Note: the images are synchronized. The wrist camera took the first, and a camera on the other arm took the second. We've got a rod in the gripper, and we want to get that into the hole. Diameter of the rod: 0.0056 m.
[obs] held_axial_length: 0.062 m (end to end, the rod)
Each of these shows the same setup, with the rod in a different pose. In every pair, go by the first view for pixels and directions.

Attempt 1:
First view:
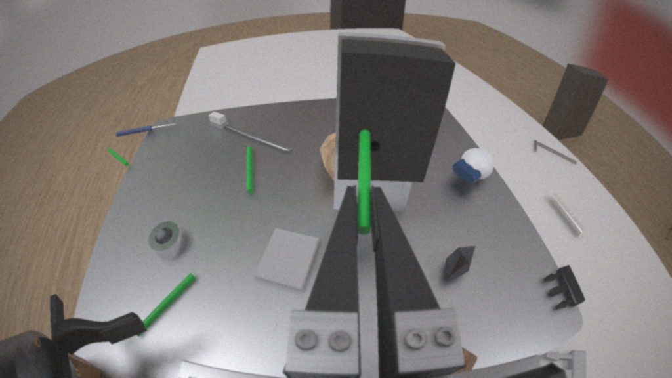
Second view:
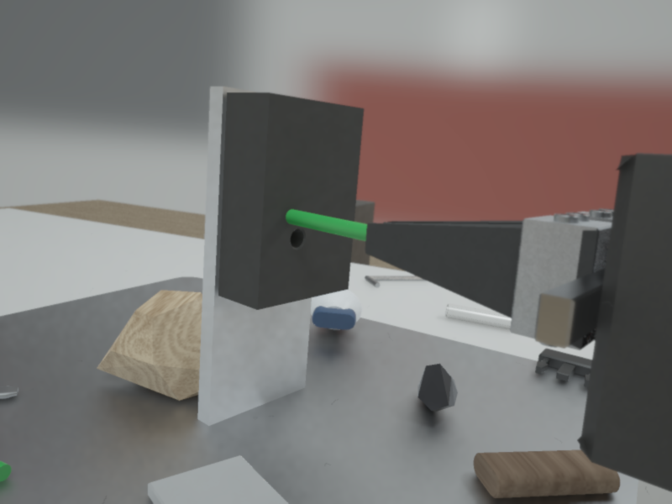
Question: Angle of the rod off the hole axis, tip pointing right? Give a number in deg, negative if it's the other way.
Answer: 3.5
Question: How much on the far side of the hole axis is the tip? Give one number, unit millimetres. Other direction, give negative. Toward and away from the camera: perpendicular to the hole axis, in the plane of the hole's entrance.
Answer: -10.0
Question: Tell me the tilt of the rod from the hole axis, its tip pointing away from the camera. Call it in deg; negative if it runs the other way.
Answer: 0.7
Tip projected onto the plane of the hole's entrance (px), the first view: (364, 133)
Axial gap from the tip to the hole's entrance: 1.0 mm

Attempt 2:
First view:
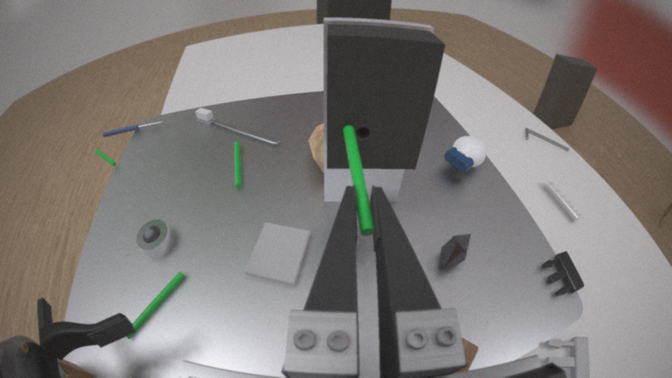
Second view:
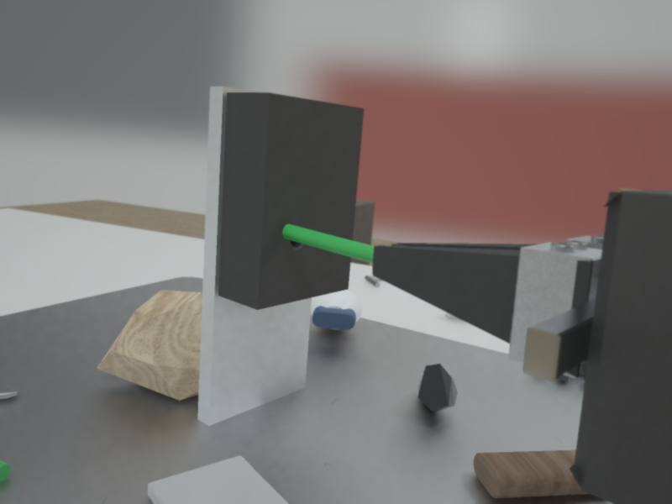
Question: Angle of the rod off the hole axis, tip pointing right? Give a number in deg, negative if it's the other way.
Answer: -3.0
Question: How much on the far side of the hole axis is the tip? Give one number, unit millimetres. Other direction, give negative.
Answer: -5.1
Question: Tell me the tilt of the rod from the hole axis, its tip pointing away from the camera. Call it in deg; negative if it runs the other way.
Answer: -3.4
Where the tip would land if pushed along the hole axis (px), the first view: (348, 127)
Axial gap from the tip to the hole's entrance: 1.9 mm

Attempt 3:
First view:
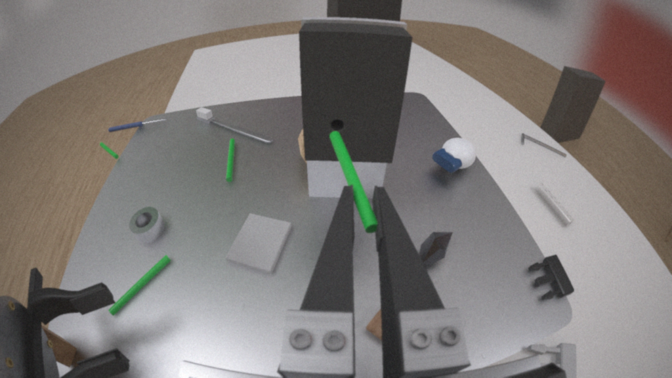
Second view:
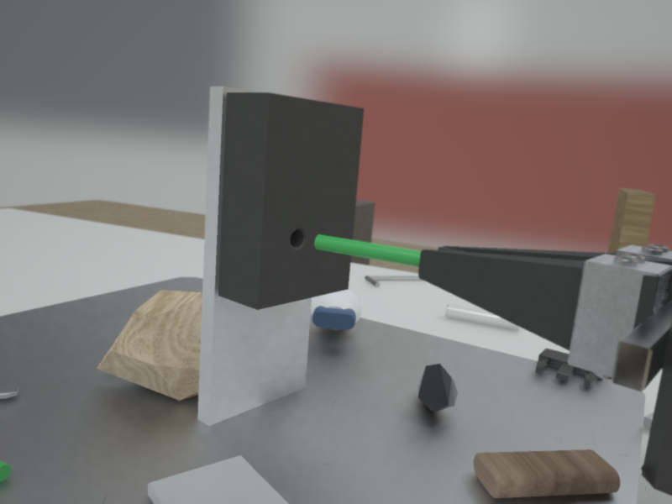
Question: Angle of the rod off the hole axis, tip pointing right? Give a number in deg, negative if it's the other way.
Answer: -14.3
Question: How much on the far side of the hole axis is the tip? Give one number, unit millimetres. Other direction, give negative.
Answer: -0.8
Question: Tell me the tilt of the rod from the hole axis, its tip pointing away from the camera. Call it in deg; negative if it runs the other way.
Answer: -0.2
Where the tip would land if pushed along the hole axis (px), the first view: (335, 124)
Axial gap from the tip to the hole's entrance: 11.6 mm

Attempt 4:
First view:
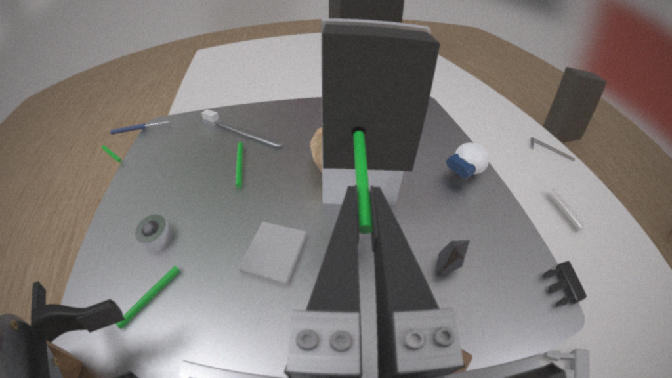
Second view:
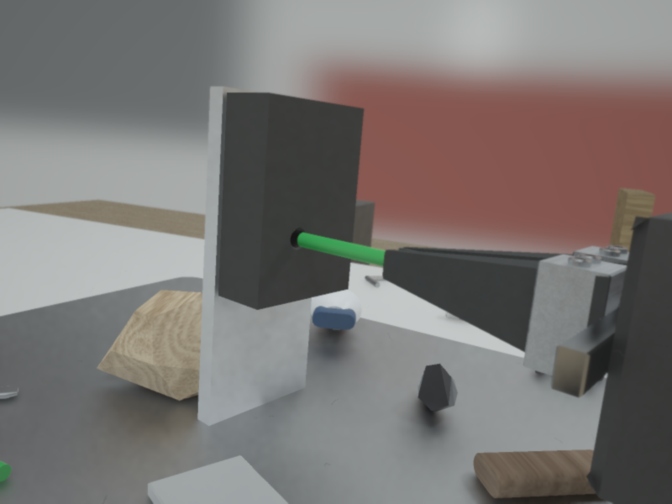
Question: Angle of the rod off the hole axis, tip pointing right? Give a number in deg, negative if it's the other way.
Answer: 0.0
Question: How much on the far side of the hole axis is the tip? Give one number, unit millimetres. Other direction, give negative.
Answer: 0.0
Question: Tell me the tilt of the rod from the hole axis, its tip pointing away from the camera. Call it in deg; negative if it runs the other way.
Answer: 0.0
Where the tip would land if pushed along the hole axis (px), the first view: (358, 133)
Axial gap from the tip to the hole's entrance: 2.4 mm
